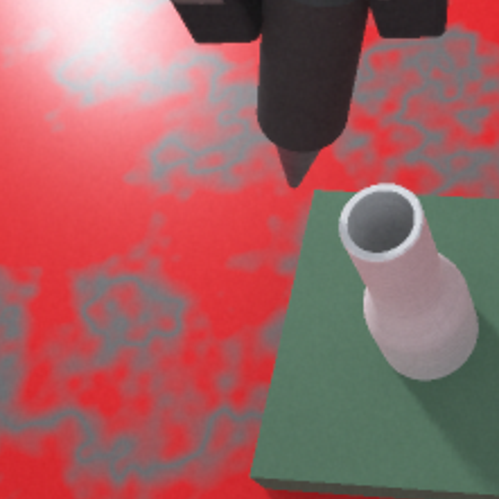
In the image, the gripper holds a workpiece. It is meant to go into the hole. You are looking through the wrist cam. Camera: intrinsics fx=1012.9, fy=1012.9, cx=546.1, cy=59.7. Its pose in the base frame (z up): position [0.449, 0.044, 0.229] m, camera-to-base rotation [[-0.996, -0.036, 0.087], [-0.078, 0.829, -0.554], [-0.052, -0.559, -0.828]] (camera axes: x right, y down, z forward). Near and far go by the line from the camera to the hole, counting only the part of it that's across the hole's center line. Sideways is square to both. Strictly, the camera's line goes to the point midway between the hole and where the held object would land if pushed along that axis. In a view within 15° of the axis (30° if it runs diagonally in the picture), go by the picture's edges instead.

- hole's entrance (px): [380, 221]
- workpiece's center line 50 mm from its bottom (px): [314, 20]
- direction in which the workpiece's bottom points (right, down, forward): [-0.26, 0.54, 0.80]
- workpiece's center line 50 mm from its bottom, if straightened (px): [198, 12]
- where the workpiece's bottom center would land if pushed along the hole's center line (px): [298, 190]
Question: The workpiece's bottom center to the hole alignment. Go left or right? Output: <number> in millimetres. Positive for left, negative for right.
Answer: -10.3
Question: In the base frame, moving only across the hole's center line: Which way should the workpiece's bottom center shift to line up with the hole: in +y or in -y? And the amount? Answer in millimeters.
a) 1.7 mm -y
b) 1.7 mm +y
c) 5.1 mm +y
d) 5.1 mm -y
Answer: c
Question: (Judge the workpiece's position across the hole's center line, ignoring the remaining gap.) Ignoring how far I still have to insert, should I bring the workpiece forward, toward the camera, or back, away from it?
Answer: I should bring it forward.
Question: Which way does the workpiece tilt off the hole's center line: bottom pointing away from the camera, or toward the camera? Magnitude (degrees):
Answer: away, 9°
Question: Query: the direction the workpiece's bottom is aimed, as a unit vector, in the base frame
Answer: [0.30, 0.02, -0.95]
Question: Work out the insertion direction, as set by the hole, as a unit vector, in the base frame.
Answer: [0.00, 0.00, -1.00]
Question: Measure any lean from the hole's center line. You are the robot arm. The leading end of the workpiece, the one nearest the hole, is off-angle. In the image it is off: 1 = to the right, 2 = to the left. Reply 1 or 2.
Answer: 2
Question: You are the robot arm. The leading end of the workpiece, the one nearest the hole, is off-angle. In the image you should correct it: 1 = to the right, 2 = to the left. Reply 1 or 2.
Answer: 1
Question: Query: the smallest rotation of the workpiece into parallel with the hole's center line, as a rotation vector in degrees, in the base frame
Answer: [-1, 18, 0]
